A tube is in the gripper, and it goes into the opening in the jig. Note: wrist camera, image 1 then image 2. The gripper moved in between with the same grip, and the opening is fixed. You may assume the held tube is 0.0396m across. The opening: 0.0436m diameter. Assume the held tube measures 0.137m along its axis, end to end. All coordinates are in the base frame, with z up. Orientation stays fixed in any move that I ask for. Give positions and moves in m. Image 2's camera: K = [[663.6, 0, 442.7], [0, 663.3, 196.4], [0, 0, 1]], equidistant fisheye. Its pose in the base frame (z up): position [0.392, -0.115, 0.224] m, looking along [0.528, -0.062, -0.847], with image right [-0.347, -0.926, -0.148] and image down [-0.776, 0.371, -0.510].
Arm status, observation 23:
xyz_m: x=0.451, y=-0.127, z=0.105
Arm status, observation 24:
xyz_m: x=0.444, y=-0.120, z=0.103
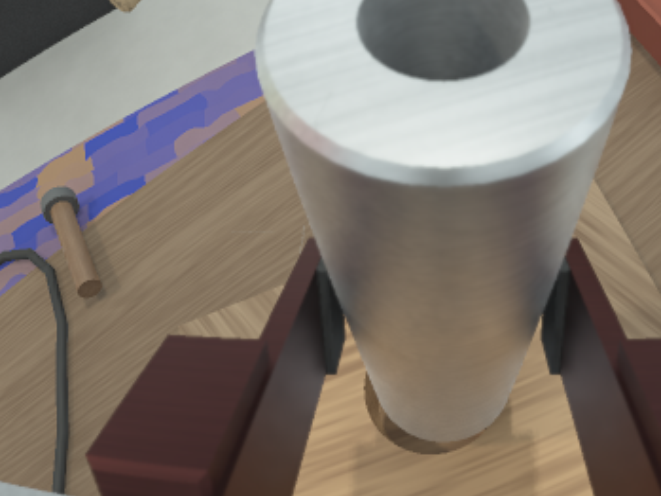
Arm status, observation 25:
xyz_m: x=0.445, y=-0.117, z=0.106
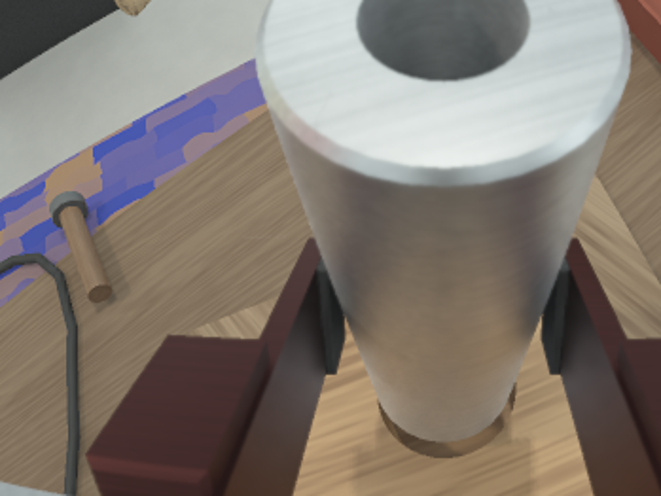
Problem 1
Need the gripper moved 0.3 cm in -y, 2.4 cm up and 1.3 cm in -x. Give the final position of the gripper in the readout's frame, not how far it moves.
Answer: x=0.432, y=-0.120, z=0.130
